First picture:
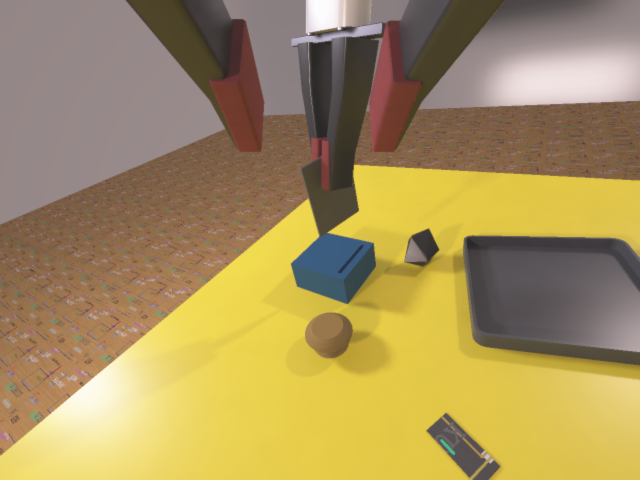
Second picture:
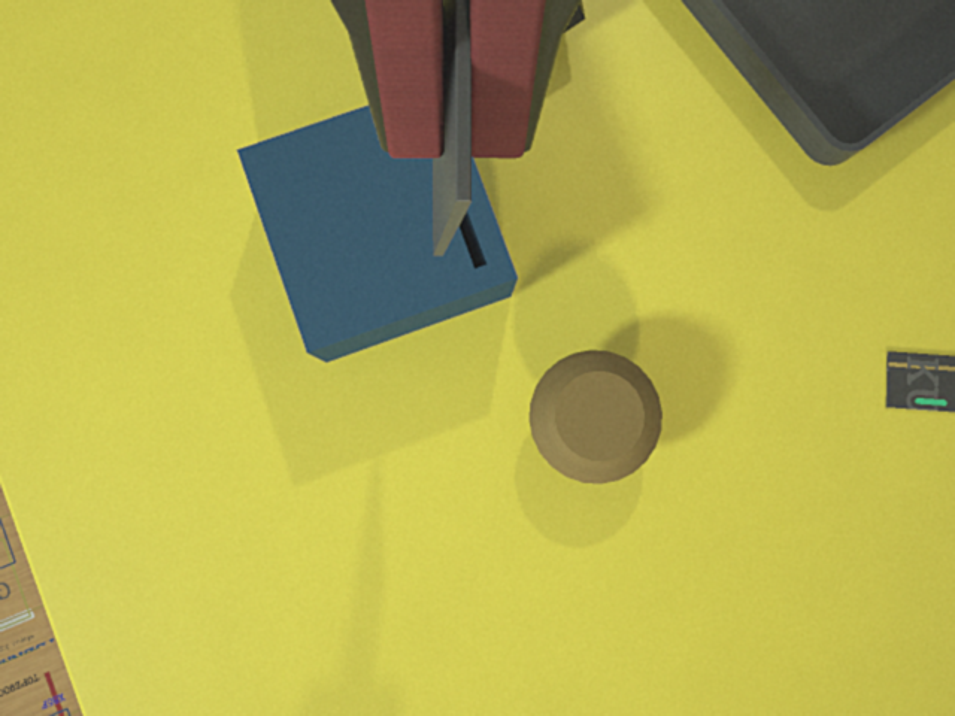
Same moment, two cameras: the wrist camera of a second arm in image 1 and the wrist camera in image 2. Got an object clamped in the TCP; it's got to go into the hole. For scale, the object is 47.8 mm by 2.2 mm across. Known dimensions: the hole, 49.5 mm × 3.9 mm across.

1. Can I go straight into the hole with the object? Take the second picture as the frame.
No. Swing the object's upper end 4 degrees left and 7 degrees to the far side, pivoting on its leading end. Twist it 20 degrees counterclockwise, as seen from its upper end. Move the object 3.1 mm right and 5.5 mm to the far side. Then guide it straight in.
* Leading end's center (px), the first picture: [339, 223]
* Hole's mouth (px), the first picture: [351, 258]
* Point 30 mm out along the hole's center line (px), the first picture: [348, 233]
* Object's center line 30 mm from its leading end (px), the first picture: [333, 197]
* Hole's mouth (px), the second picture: [451, 188]
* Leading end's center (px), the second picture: [437, 154]
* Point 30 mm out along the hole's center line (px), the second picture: [450, 150]
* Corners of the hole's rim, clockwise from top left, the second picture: [417, 113], [429, 108], [487, 264], [474, 269]
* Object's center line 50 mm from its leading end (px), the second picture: [453, 82]
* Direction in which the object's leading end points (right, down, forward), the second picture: [-0.10, -0.02, 0.99]
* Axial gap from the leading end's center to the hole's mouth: 42.8 mm
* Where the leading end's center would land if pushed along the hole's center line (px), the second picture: [442, 207]
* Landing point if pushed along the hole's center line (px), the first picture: [345, 259]

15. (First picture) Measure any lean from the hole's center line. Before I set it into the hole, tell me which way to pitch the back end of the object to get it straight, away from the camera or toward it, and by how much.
Away from the camera by 8°
